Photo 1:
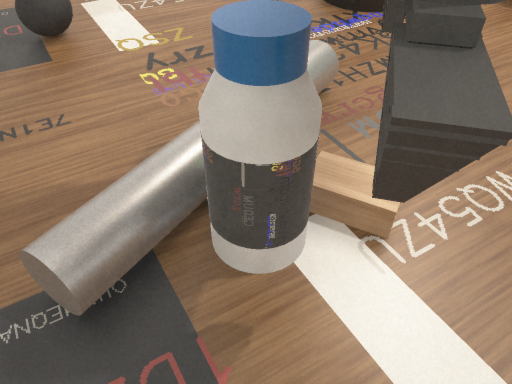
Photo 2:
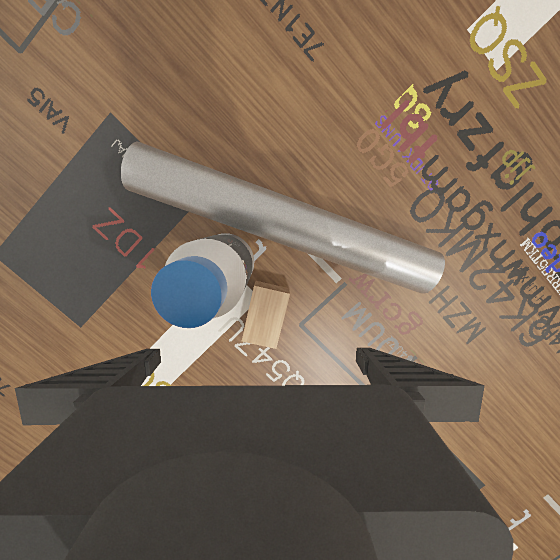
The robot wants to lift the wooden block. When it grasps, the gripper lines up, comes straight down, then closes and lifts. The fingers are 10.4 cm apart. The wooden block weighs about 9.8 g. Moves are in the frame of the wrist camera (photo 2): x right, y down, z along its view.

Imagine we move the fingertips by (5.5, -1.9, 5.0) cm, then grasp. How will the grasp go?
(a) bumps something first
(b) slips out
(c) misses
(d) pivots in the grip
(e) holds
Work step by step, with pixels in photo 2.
Open fingertips: (267, 309) and (414, 309)
Their height above the table: 0.9 cm
Way in: a finger hits the wooden block at (264, 308).
Answer: a

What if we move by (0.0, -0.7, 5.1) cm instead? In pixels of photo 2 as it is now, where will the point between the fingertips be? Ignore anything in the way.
(264, 326)

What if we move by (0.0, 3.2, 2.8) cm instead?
(262, 394)

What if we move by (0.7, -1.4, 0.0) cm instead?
(271, 329)

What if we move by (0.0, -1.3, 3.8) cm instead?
(262, 320)
